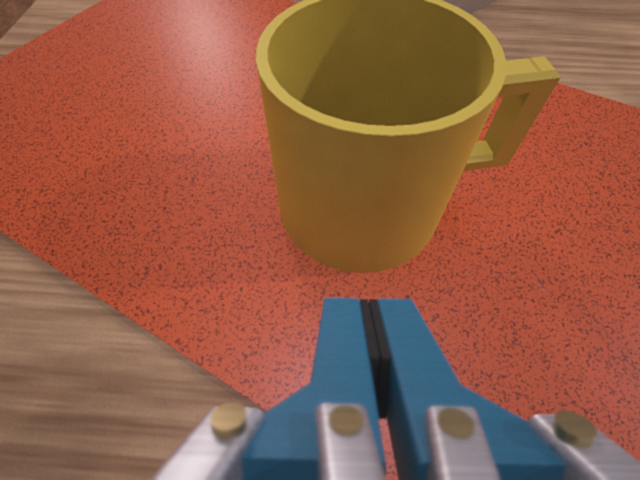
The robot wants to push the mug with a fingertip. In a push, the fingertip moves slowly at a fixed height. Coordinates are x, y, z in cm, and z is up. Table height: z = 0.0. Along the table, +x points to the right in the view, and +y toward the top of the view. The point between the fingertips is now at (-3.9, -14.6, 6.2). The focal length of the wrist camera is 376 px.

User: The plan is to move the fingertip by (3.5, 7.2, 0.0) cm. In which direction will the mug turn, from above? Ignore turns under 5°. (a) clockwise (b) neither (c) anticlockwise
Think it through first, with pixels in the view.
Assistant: The push goes from (366, 325) to (456, 116).
In the view, it goes mostly up.
The center of mass is at (379, 151). Projected to the push's height, it's at (389, 92).
The push's line passes right of the center of mass.
Pushing up, right of the center of mass, turns it counterclockwise.
Answer: c

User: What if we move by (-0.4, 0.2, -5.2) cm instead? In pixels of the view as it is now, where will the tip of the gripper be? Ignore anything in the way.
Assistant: (340, 368)

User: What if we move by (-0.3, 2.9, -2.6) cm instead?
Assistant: (342, 265)

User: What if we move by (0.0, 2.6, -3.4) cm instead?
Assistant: (351, 285)

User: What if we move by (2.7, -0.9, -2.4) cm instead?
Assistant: (459, 385)
